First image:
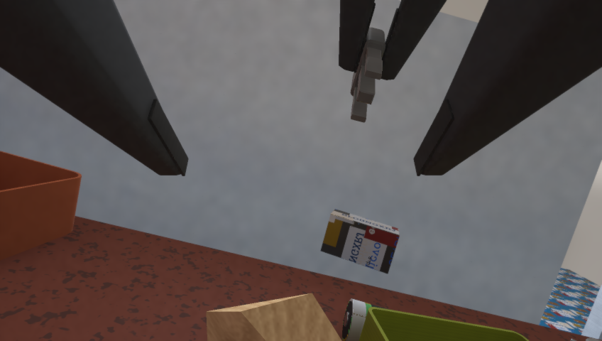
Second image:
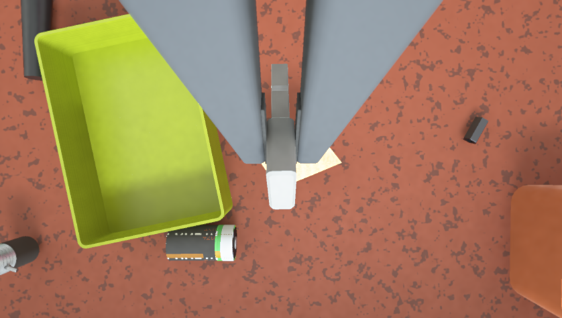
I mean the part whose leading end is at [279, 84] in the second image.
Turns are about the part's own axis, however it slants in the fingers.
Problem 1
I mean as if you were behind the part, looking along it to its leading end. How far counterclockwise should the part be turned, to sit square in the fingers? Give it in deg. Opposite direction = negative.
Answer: -1

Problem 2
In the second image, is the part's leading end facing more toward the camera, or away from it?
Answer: away

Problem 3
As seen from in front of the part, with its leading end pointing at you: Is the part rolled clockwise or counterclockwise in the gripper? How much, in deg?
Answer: 1 deg clockwise

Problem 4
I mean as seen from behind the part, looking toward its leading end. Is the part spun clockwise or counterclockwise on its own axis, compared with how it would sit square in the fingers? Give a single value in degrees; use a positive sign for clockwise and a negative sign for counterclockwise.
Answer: -1
